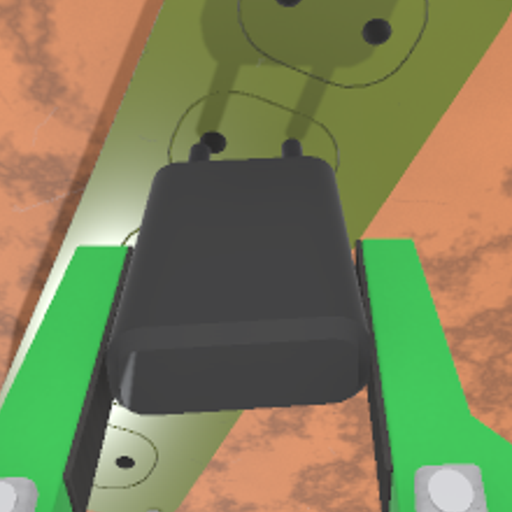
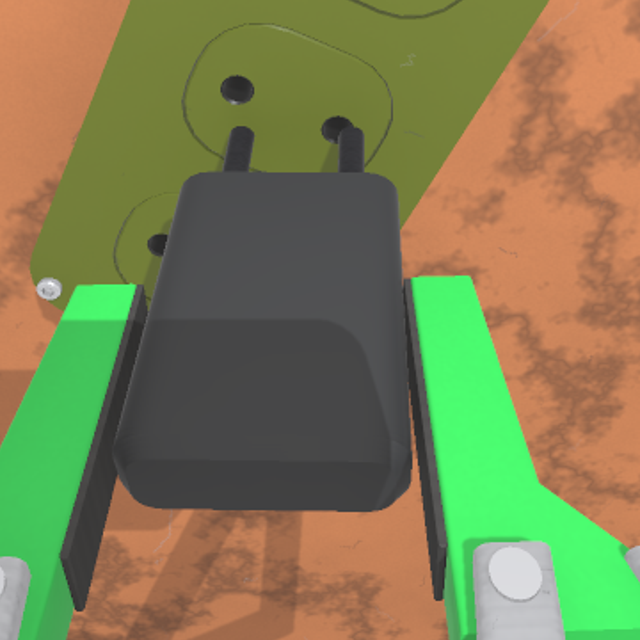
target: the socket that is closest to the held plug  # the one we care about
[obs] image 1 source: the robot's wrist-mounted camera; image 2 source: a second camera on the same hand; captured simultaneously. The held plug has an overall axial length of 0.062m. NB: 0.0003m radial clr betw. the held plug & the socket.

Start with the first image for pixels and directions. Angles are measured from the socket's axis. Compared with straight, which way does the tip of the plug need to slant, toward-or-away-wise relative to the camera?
Toward the camera
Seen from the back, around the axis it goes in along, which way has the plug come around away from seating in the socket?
Counterclockwise
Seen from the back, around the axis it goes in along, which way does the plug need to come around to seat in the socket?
Clockwise
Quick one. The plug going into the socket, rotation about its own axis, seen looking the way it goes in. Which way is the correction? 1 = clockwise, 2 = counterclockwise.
1
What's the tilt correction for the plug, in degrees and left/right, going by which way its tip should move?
2° right
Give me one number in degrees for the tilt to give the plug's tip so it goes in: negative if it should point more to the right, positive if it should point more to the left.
-2°
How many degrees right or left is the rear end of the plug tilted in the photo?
2° right.
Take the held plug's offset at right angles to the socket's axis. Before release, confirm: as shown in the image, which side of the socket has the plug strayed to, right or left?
Left
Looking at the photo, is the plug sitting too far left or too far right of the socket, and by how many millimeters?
Too far left, 1.8 mm
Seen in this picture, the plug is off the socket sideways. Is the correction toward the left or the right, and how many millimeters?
Toward the right, 1.8 mm
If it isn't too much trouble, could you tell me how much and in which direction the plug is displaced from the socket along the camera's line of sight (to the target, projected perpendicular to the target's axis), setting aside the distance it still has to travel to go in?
3.6 mm toward the camera
